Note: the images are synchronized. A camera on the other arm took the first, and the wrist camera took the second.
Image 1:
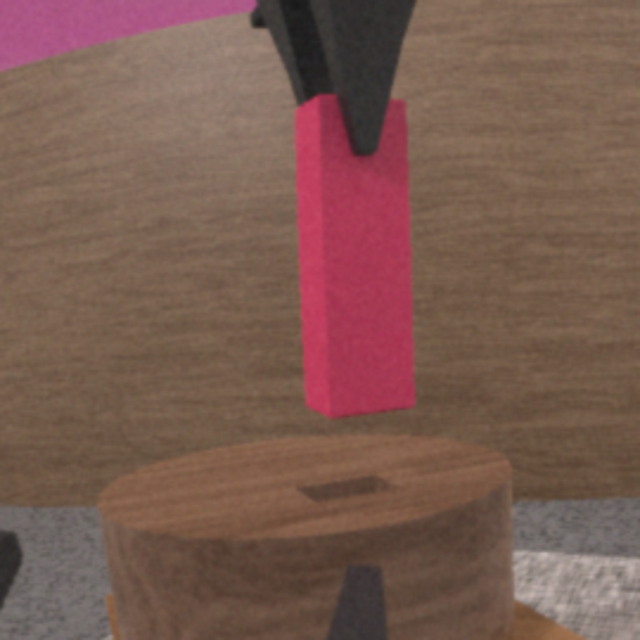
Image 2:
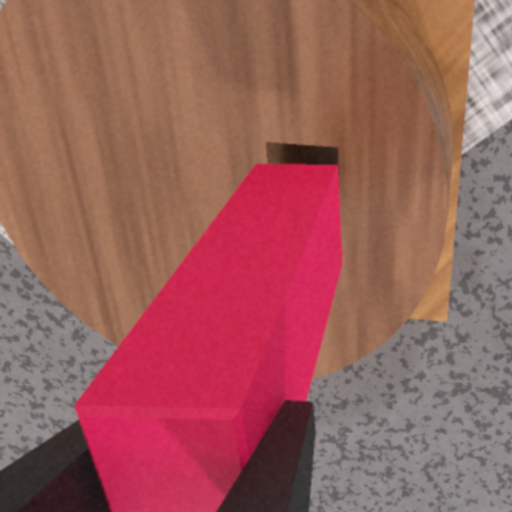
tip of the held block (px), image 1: (359, 408)
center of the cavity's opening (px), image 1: (347, 488)
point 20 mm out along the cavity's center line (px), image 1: (341, 415)
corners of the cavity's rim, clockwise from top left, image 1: (294, 487), (374, 475), (401, 487), (315, 502)
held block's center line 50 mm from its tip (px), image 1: (352, 216)
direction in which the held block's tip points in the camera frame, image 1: [0.03, 0.97, 0.23]
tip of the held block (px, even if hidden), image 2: (301, 214)
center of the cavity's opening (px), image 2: (304, 190)
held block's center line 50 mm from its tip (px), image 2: (244, 340)
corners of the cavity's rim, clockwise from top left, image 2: (265, 141), (338, 147), (339, 236), (272, 230)
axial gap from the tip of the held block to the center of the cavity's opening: 22 mm
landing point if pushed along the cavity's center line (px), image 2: (322, 179)
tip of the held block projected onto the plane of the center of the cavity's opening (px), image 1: (365, 489)
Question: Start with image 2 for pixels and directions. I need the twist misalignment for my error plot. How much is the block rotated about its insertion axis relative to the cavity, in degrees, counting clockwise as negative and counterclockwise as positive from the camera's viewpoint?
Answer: 2°
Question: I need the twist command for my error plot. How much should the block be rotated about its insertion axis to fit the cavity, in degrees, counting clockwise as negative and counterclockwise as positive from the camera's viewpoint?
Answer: -2°
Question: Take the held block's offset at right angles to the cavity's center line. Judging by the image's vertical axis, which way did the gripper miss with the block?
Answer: Up
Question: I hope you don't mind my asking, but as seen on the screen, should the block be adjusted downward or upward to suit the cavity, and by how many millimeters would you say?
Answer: Downward, 3 mm
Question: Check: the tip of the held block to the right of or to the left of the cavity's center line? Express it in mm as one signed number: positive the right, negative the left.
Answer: 5
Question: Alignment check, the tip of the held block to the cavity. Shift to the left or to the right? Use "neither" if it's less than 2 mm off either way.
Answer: left
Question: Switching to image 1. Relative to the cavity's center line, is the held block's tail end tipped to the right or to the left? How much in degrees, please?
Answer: right, 2 degrees
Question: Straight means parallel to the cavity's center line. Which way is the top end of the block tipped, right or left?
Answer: It's tipped right.
